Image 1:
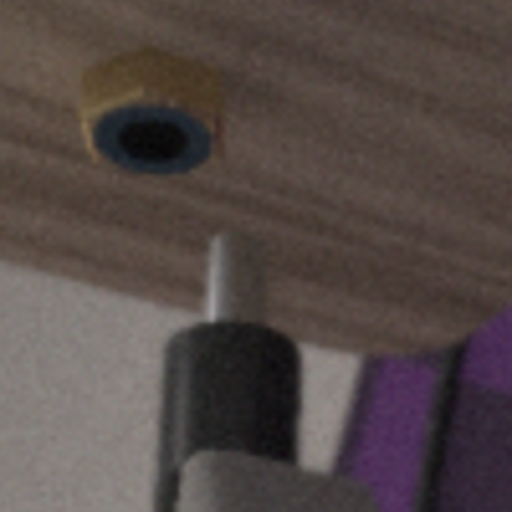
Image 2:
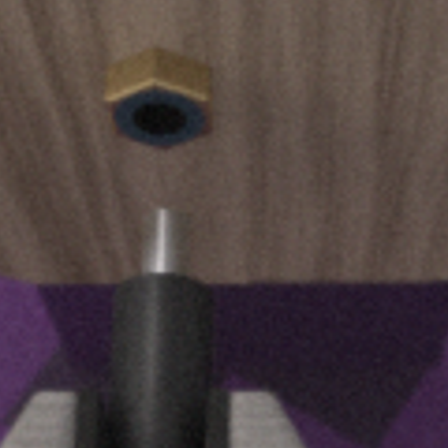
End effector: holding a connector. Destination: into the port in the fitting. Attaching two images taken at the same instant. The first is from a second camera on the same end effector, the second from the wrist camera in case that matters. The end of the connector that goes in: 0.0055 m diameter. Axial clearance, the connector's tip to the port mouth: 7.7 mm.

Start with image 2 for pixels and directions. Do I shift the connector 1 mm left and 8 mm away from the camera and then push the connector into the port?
No. That move goes the wrong way. Shift the connector 1 mm left and 8 mm toward the camera. Then push it straight in.
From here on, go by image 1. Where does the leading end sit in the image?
(238, 242)
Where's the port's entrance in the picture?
(153, 140)
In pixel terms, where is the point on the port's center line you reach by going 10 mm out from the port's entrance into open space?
(147, 241)
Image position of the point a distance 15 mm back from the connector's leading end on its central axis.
(231, 397)
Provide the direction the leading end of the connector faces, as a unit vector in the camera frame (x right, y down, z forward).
[0.01, -0.92, 0.39]
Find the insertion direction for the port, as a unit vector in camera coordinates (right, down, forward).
[0.00, -0.93, 0.38]
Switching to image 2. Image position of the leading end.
(167, 215)
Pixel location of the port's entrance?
(159, 119)
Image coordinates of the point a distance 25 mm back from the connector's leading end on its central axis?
(160, 410)
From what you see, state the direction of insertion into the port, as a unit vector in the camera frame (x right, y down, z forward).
[0.00, -0.93, 0.38]
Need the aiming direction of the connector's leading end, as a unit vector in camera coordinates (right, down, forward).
[0.00, -0.92, 0.39]
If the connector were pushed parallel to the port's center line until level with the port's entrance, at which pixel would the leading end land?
(169, 160)
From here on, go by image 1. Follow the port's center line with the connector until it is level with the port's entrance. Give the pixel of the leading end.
(241, 166)
